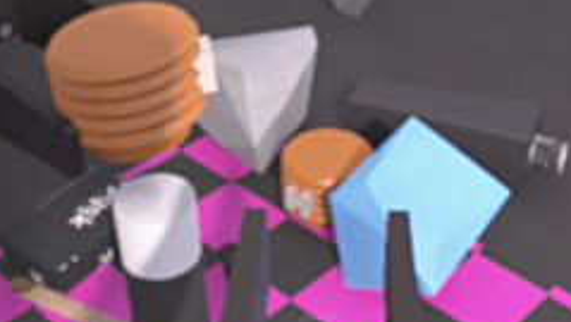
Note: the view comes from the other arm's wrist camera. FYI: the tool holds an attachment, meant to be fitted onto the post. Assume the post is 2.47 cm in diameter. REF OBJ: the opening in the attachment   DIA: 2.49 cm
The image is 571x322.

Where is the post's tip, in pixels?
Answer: x=153, y=199
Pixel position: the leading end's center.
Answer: x=138, y=132
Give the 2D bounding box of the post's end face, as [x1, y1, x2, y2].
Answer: [113, 174, 195, 225]
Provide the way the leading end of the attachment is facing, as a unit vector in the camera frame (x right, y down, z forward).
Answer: [0.02, 0.74, 0.68]
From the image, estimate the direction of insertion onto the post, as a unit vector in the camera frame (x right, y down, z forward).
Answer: [-0.05, 0.73, 0.69]
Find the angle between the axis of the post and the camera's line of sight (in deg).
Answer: 52°
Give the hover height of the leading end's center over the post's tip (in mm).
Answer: 23.2 mm
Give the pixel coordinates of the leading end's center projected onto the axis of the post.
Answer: x=145, y=134
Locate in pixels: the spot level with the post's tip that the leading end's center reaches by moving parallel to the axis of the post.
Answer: x=147, y=197
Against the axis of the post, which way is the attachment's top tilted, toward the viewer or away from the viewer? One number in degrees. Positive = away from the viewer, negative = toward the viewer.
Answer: 2
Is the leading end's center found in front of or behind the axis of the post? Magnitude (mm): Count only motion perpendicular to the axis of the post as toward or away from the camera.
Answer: behind, 1.4 mm
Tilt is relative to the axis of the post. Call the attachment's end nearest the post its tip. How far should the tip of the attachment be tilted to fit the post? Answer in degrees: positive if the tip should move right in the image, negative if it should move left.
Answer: -4°
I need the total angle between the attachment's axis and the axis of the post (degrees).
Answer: 4°
